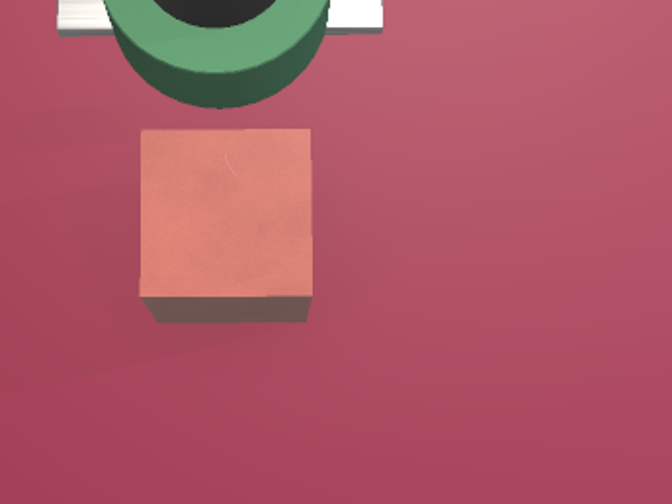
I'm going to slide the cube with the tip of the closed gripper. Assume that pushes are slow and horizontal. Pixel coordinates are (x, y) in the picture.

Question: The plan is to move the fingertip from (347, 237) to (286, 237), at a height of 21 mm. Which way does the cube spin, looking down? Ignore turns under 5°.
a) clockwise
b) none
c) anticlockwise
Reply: b
